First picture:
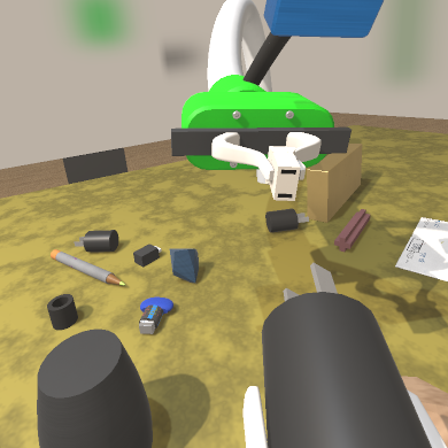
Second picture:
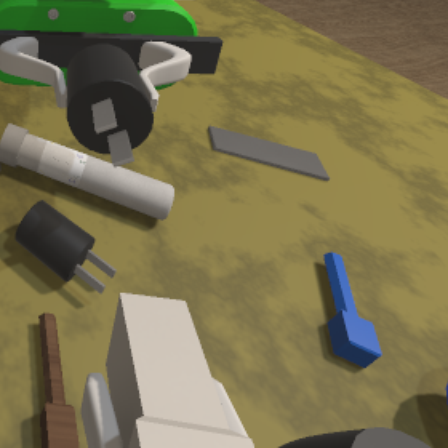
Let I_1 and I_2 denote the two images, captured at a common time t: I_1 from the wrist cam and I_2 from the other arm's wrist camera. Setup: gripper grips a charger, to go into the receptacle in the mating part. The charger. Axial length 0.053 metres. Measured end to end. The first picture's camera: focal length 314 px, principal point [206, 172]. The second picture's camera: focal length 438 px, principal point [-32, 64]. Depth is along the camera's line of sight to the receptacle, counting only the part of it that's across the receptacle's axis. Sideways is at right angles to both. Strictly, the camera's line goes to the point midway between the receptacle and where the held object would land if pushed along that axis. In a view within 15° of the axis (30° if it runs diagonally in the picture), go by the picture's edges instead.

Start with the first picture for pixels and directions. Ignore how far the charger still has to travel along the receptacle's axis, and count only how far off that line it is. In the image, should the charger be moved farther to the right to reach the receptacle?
Yes
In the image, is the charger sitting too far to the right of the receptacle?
No
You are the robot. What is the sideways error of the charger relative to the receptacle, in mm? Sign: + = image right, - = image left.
-5.1 mm
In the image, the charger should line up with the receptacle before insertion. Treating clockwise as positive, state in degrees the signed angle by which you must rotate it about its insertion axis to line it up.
-29.9°
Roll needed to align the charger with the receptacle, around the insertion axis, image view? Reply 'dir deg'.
ccw 29.9
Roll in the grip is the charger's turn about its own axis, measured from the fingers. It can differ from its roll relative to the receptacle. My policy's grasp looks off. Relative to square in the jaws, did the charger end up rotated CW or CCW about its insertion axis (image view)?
CW
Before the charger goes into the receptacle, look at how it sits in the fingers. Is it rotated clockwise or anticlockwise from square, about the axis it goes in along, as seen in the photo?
It's rotated clockwise from square.
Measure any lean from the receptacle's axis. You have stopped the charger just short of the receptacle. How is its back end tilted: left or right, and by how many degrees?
Left, 3.4°
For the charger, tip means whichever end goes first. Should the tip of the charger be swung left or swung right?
It should be swung left.
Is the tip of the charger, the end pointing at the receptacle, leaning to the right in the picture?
Yes
